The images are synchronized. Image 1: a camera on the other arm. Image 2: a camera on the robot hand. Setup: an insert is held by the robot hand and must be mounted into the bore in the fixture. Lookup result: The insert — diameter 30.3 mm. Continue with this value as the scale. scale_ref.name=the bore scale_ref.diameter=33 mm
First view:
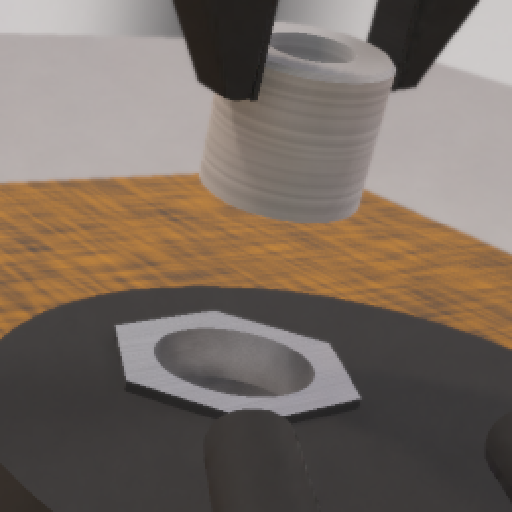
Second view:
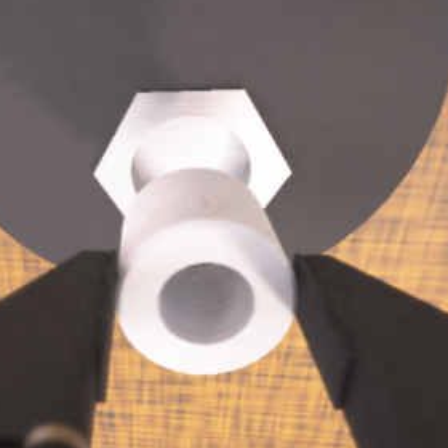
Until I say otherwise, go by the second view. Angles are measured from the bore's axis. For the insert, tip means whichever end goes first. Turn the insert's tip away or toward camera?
toward
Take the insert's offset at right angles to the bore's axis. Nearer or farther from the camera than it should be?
nearer
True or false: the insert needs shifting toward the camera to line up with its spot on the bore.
False
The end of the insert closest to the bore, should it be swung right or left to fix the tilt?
It should be swung right.
